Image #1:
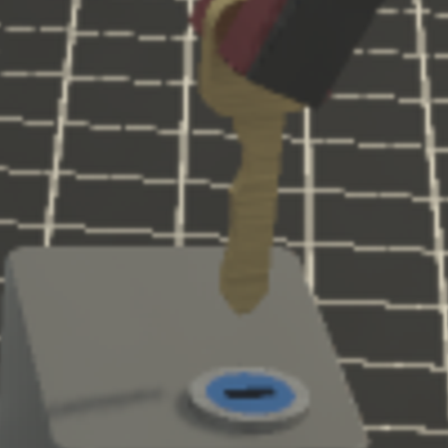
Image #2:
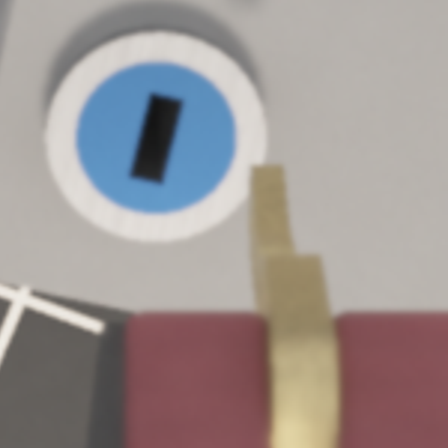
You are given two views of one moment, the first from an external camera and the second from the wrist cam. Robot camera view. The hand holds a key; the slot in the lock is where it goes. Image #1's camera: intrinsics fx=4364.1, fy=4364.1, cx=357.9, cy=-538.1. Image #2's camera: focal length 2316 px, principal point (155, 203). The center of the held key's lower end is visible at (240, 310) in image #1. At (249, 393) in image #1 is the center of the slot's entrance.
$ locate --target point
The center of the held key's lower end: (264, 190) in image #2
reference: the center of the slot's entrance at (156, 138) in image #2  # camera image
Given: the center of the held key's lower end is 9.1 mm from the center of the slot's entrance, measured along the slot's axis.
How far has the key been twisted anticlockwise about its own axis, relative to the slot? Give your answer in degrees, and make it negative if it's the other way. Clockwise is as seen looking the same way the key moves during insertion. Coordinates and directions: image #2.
+14
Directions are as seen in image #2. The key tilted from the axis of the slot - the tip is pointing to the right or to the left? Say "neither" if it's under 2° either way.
neither
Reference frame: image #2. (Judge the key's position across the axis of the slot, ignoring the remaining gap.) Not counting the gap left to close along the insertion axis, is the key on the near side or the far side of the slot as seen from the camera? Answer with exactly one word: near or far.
far
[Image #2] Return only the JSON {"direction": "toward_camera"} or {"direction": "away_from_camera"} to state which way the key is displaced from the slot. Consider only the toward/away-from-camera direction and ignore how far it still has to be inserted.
{"direction": "away_from_camera"}
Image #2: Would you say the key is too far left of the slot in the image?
No
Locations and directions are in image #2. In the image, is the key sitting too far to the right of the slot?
Yes
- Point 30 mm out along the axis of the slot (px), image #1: (265, 199)
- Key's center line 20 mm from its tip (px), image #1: (252, 183)
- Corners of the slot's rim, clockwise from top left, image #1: (223, 389), (273, 388), (276, 397), (226, 398)
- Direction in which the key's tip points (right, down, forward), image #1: [-0.09, 0.96, 0.26]
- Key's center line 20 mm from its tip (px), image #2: (277, 294)
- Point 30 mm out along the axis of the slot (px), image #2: (167, 284)
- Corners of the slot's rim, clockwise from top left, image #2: (149, 91), (185, 99), (162, 185), (128, 177)
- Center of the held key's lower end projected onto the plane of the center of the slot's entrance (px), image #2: (256, 151)
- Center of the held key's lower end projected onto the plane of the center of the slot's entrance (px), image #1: (236, 368)
